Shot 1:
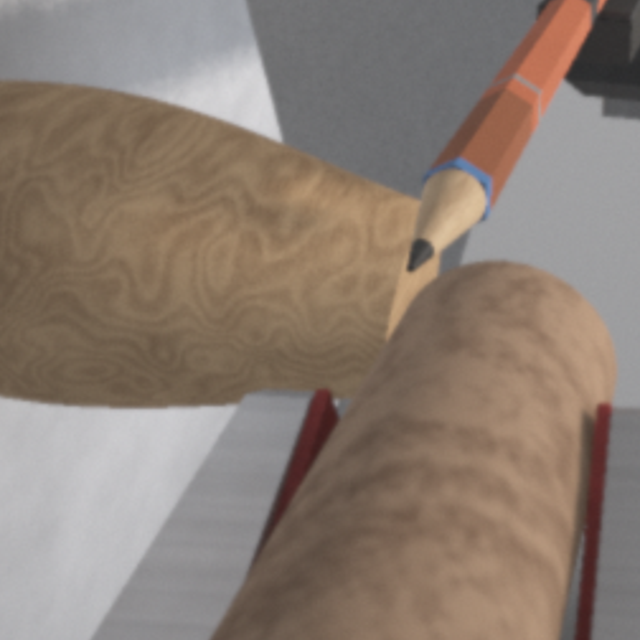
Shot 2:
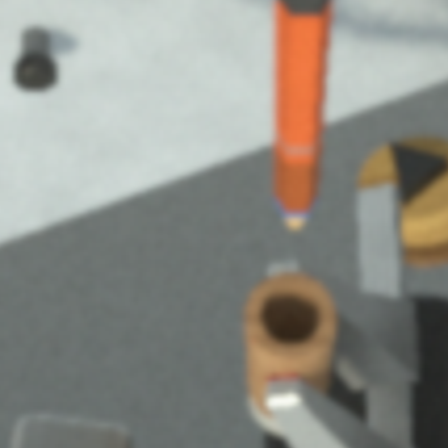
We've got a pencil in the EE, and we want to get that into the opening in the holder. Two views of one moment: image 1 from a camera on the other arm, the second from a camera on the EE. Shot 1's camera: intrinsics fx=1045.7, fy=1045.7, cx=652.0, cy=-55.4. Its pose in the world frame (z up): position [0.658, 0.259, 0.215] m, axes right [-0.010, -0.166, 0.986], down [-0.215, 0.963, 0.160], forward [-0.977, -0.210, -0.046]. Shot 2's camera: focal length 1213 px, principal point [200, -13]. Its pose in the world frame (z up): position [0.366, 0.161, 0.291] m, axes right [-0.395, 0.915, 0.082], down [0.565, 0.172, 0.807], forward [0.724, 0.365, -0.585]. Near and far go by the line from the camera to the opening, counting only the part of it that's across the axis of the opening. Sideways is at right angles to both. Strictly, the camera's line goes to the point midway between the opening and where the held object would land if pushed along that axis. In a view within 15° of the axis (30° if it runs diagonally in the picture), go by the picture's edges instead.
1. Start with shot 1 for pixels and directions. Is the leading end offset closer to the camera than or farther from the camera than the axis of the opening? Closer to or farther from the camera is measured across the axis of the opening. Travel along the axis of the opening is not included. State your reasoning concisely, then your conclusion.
Shot 1: leading end at [410, 269], opening at [506, 359]
Shot 2: leading end at [294, 230], opening at [290, 315]
Let g be the gap along the axis, d the offset away from shot 1's camera, and s the offset to the right in shot 1
s ≈ -11.0 mm
In shot 1 it looks 4.1 mm out along the axis: 0.61 g - 0.79 d - 0.08 s = 4.1
In shot 2 it looks 0.1 mm across the axis (right is positive): 0.89 d + 0.46 s = 0.1
Solving: g = 12.8 mm, d = 5.8 mm
Answer: Farther
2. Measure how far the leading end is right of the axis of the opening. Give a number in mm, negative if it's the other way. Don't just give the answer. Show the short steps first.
Leading end at [410, 269], opening at [506, 359]
Gap along the axis ≈ 13.0 mm
Pushed straight in, it lands at [357, 352]
Its miss has a component of 135.6 px left
Scale that way ≈ 12.3 px/mm
Offset = 135.6 / 12.3 = 11.0 mm
Answer: -11.0
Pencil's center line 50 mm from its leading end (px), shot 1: [528, 80]
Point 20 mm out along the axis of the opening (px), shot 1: [555, 236]
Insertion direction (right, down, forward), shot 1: [-0.11, 0.23, -0.97]
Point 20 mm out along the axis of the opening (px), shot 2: [292, 278]
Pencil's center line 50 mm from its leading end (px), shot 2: [299, 106]
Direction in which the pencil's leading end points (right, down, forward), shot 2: [0.05, 0.56, 0.83]
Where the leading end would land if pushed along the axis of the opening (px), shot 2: [293, 255]
